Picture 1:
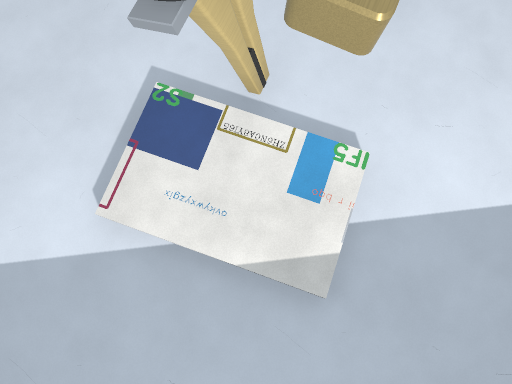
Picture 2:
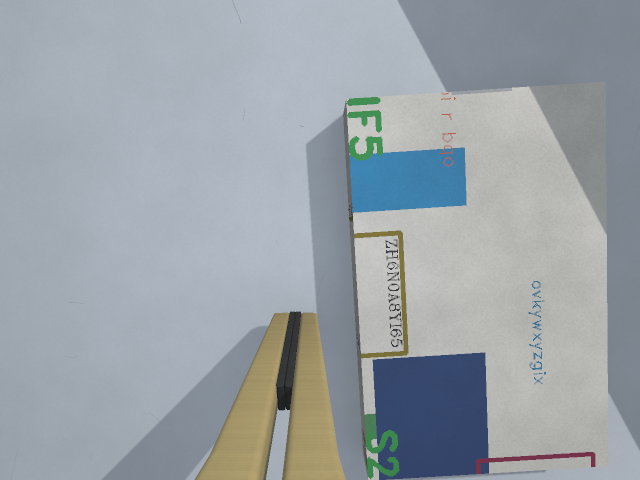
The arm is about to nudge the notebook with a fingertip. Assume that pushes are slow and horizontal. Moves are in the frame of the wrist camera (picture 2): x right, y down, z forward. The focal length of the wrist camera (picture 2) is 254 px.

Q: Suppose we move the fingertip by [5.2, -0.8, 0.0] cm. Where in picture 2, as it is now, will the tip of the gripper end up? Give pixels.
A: [424, 300]

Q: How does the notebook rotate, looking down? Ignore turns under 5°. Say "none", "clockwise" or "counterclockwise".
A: none

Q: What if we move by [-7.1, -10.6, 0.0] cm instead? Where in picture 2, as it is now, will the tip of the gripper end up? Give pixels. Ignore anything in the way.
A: [123, 60]

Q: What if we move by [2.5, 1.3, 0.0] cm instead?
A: [356, 353]
